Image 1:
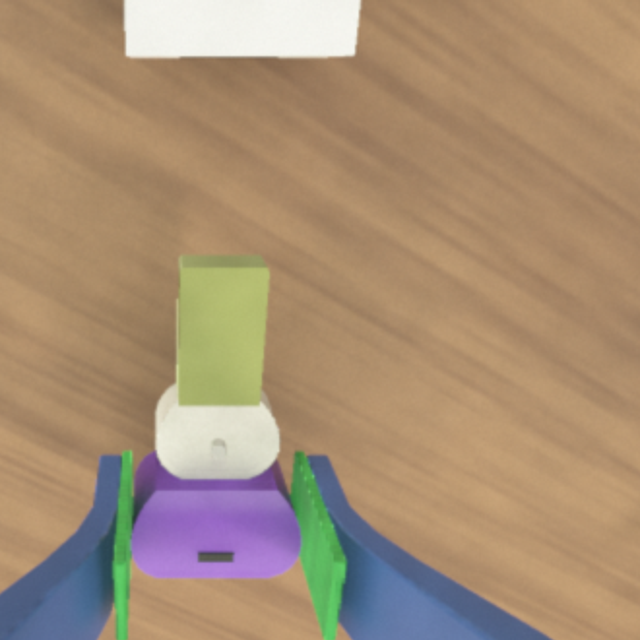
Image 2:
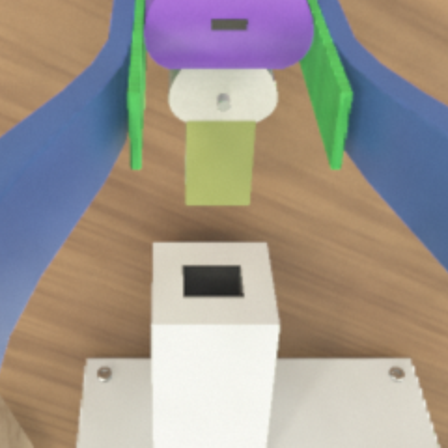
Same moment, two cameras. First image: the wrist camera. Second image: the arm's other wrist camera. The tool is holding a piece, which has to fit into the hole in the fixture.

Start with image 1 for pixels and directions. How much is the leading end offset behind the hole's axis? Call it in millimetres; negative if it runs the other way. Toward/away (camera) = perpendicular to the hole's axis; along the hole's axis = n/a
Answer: 0.0

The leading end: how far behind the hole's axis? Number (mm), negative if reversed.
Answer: 0.0

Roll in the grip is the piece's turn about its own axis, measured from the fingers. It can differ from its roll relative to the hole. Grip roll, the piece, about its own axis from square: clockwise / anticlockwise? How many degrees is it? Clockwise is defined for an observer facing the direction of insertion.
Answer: 0°

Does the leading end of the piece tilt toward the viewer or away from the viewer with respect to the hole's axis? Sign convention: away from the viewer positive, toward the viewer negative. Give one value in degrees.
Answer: 0
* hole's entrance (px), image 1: (231, 56)
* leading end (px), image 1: (222, 261)
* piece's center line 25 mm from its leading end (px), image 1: (216, 417)
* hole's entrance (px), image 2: (212, 280)
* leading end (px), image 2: (216, 191)
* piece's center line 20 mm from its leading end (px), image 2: (219, 112)
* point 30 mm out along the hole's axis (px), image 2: (217, 177)
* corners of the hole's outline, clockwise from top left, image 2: (182, 264), (240, 264), (244, 297), (182, 297)
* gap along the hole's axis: 26.2 mm
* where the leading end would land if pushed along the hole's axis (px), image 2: (212, 280)
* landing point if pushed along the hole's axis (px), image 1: (231, 56)
